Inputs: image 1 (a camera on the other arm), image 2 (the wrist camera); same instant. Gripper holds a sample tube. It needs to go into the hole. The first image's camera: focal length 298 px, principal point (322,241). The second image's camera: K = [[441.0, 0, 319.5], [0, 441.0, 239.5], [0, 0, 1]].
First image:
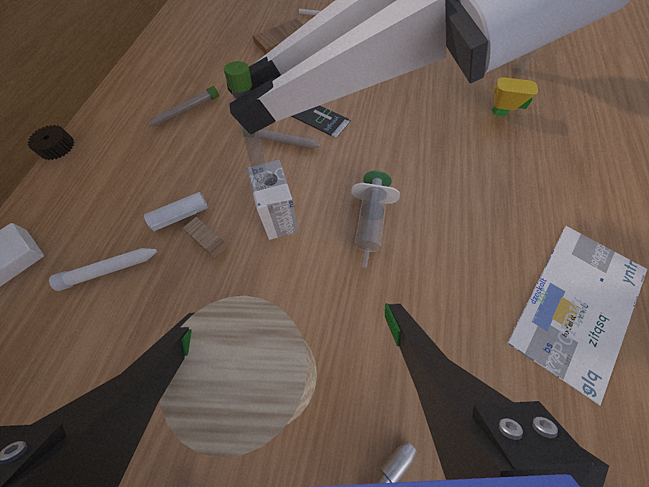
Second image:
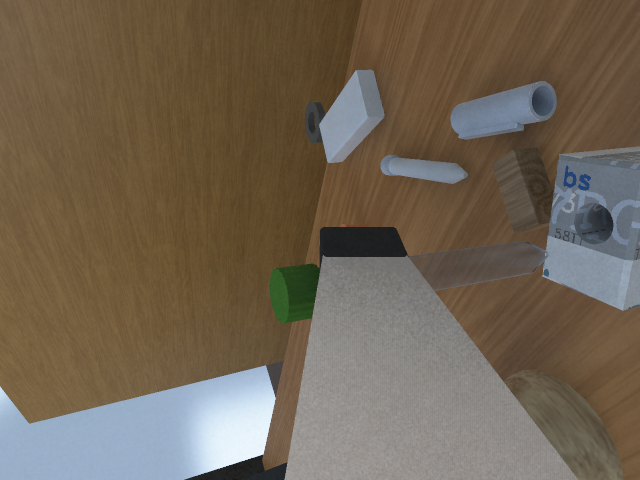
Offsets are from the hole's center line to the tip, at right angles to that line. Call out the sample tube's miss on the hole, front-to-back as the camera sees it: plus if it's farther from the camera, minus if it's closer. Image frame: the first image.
-9.6 mm
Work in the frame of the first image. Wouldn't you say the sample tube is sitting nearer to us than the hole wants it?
Yes
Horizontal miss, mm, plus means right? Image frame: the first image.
-6.4 mm
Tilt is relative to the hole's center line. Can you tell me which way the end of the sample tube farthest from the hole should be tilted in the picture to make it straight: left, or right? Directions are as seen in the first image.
Left
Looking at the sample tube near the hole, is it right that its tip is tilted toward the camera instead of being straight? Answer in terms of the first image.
Yes
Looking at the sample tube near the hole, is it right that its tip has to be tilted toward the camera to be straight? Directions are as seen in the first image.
No
